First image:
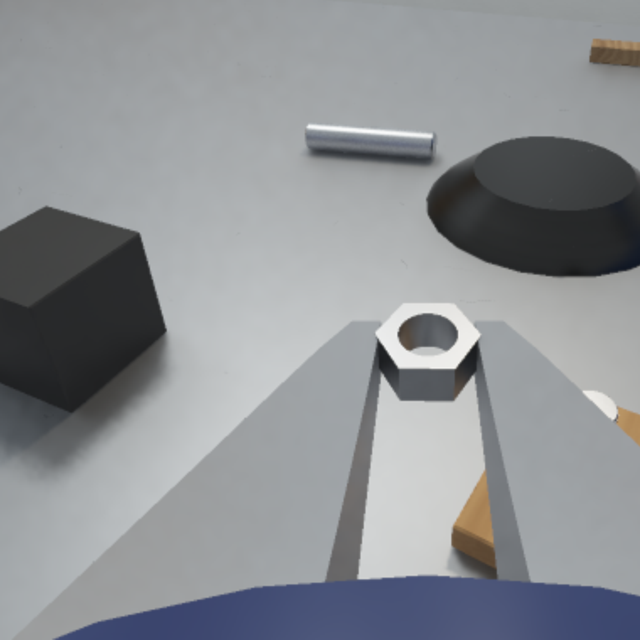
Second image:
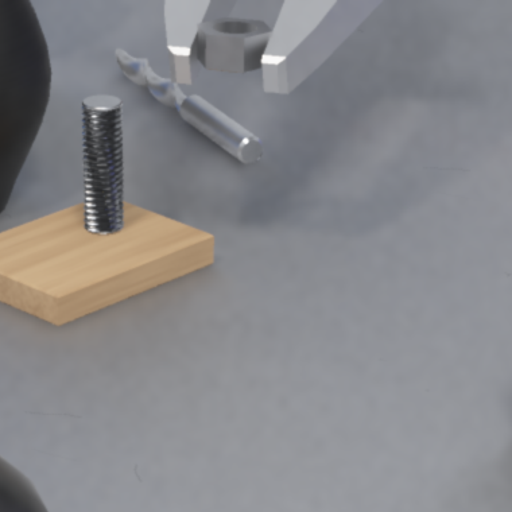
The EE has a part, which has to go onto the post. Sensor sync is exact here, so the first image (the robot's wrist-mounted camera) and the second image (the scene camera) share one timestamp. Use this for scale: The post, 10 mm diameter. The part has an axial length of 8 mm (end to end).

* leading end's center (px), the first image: (427, 367)
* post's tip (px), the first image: (593, 407)
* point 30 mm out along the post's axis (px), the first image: (617, 284)
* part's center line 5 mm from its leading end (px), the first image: (427, 348)
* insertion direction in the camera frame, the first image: [0.00, 0.84, 0.54]
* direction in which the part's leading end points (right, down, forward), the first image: [0.00, 0.81, 0.59]
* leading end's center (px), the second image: (234, 62)
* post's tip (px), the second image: (102, 101)
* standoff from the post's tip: 12.3 mm
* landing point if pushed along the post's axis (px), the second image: (233, 111)
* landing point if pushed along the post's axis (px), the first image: (427, 414)
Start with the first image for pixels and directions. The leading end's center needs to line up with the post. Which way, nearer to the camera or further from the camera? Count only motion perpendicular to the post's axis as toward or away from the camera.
further
